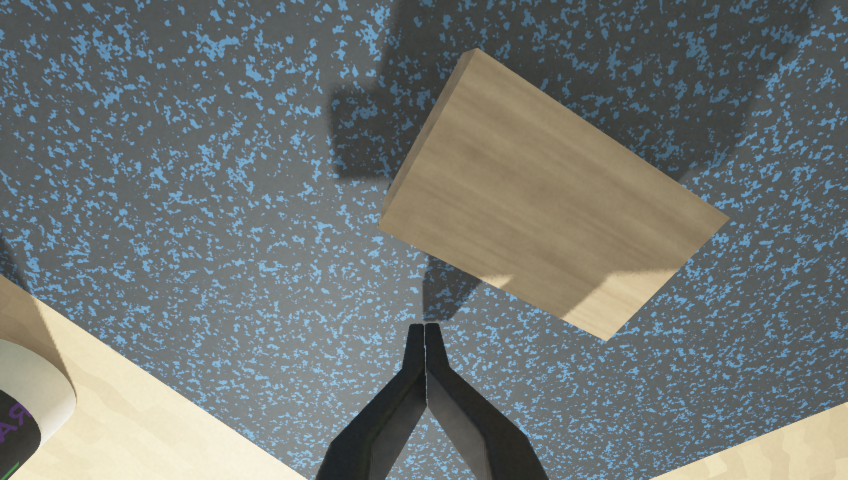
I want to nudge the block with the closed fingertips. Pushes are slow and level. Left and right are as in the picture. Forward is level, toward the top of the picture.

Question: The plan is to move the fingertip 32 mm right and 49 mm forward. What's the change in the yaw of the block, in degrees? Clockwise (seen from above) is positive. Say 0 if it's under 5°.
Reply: 0
